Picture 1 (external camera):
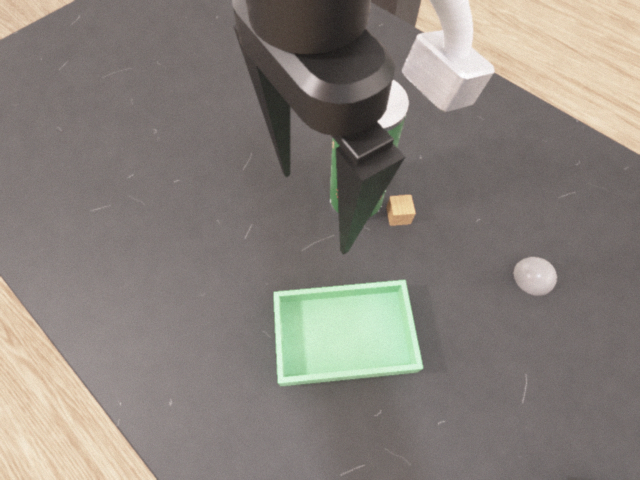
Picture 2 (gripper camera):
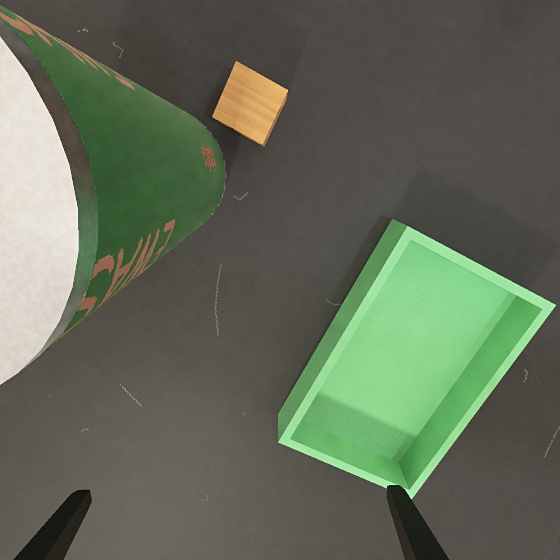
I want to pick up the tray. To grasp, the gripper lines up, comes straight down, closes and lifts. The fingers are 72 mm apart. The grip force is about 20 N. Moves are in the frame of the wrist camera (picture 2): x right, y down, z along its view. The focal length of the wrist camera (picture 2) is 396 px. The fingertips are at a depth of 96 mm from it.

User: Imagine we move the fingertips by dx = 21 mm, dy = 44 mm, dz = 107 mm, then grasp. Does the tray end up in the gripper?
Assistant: No

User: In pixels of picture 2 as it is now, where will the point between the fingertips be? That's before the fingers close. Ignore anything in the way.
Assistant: (302, 465)

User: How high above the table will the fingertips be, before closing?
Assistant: 9 mm

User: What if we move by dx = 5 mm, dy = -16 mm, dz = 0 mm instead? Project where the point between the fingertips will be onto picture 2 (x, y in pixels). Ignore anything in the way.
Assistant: (259, 428)

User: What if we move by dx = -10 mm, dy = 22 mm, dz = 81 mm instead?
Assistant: (234, 444)

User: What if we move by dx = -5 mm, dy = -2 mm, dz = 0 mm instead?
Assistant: (219, 485)

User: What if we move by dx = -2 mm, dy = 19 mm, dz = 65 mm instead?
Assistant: (249, 453)

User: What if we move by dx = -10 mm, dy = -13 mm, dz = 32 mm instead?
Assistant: (220, 399)

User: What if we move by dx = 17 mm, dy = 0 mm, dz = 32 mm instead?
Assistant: (301, 439)
